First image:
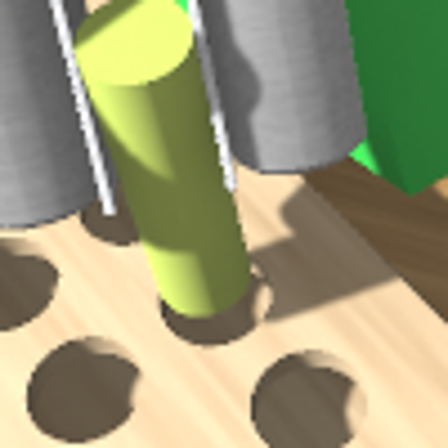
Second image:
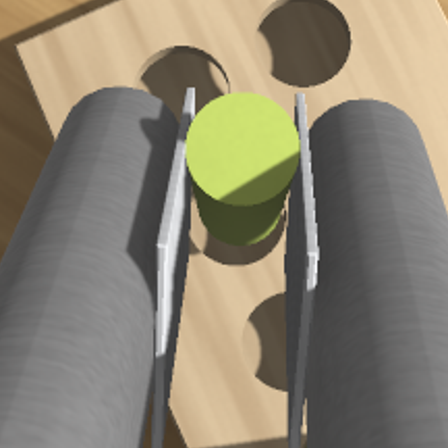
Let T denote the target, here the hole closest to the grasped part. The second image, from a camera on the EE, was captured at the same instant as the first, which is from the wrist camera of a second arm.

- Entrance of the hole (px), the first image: (215, 296)
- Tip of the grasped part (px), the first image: (204, 275)
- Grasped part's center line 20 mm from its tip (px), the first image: (174, 172)
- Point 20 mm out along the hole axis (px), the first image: (187, 200)
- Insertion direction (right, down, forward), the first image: [0.04, 0.60, 0.80]
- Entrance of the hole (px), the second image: (236, 216)
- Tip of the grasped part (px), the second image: (239, 203)
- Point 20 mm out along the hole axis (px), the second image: (236, 196)
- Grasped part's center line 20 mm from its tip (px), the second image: (240, 180)
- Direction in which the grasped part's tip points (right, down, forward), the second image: [0.06, 0.20, 0.98]
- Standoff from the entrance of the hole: 0.63 cm
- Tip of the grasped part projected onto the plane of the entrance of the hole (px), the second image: (239, 209)
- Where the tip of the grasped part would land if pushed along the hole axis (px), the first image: (213, 303)
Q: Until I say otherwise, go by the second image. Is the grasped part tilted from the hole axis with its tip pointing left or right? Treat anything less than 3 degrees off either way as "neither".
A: neither
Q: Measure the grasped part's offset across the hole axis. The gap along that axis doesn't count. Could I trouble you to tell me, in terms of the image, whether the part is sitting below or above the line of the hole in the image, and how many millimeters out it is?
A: Above, 0.8 mm
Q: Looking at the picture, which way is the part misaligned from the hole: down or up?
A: Up
